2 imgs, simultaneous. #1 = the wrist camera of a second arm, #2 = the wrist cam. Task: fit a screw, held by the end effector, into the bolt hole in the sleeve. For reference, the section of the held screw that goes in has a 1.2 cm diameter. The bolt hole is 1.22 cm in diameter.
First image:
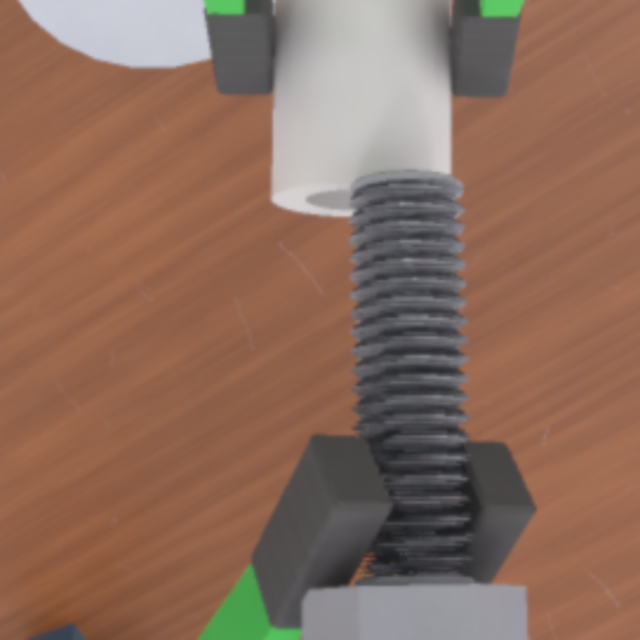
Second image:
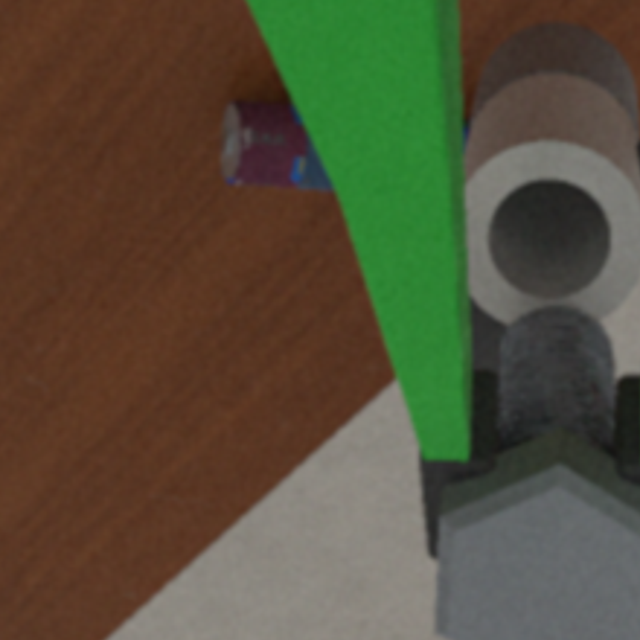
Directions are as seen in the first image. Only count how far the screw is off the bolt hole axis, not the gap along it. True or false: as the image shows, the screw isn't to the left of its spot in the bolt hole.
True
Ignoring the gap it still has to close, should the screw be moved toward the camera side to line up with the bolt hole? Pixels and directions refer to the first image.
No
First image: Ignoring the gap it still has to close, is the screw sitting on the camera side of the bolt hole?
Yes
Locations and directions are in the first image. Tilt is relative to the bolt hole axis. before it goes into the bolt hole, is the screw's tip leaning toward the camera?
no
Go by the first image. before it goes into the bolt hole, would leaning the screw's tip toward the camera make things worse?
no
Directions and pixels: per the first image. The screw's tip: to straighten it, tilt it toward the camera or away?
Toward, by 2.7°.
